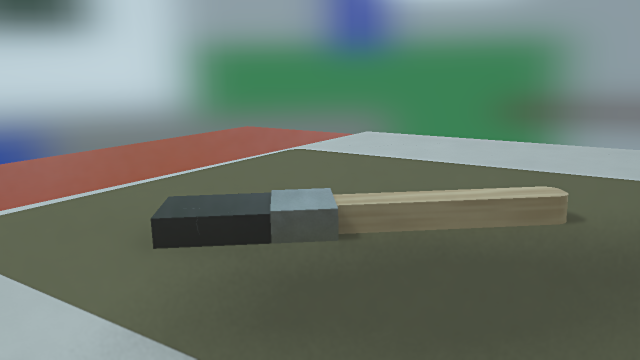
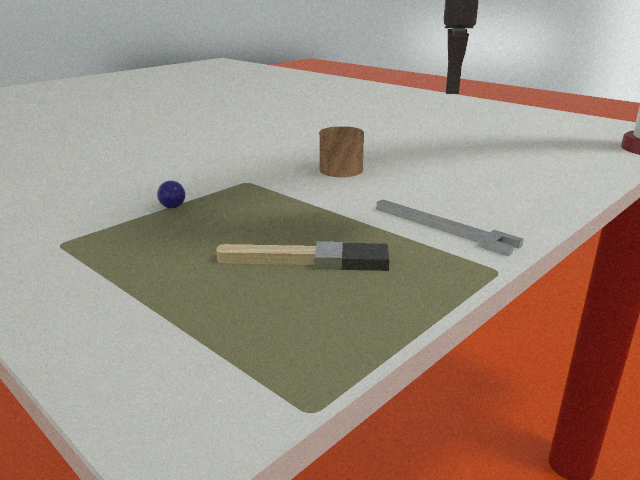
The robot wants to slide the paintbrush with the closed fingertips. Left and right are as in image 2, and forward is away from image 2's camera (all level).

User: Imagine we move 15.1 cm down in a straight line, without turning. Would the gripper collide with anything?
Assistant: Yes
